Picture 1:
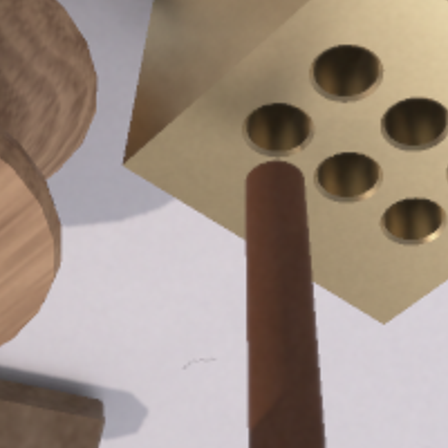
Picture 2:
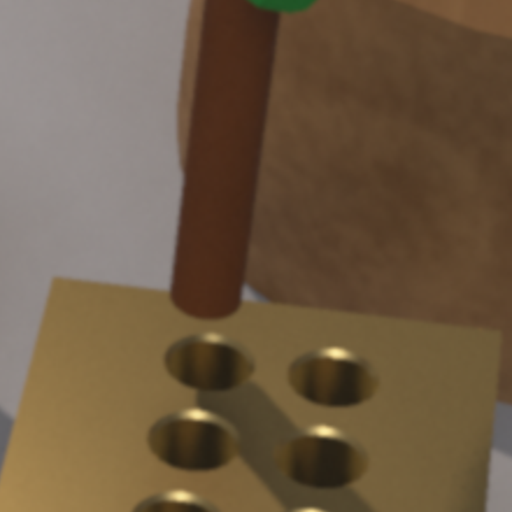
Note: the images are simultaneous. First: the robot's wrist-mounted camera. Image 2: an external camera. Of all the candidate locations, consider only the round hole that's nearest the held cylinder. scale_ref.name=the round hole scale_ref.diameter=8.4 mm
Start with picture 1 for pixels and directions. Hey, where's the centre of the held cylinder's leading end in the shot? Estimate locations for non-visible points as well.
(274, 183)
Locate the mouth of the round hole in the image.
(278, 130)
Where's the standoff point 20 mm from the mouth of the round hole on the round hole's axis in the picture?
(276, 248)
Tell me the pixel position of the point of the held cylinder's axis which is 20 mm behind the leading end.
(280, 311)
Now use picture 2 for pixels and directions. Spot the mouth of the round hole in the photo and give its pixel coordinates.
(209, 362)
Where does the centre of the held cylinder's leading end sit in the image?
(205, 296)
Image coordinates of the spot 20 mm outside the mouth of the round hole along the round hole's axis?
(218, 208)
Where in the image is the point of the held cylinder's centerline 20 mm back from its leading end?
(225, 141)
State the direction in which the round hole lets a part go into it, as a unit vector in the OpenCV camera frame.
[0.04, 0.84, 0.55]
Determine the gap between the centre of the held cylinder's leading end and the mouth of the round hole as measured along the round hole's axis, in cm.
0.9
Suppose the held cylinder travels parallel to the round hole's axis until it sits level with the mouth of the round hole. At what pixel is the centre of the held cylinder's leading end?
(201, 363)
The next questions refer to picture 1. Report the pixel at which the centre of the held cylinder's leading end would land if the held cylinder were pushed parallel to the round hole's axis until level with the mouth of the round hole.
(275, 134)
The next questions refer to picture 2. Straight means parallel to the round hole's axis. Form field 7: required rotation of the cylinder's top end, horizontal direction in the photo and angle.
Left, 3.0°
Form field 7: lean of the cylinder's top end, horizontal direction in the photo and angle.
Right, 3.0°
